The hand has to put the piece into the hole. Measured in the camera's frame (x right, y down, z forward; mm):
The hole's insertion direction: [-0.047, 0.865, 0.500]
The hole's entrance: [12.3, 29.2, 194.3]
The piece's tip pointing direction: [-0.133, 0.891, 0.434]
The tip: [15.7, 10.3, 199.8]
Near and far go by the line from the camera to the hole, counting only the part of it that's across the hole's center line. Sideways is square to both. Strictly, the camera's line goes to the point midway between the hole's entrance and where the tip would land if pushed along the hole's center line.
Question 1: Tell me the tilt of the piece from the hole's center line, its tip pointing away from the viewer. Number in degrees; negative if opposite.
-5
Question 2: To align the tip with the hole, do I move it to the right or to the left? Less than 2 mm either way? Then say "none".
none
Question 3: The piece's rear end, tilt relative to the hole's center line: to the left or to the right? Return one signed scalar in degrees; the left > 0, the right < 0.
-4
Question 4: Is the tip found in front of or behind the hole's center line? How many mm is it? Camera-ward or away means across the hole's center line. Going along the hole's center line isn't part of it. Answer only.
behind, 14 mm
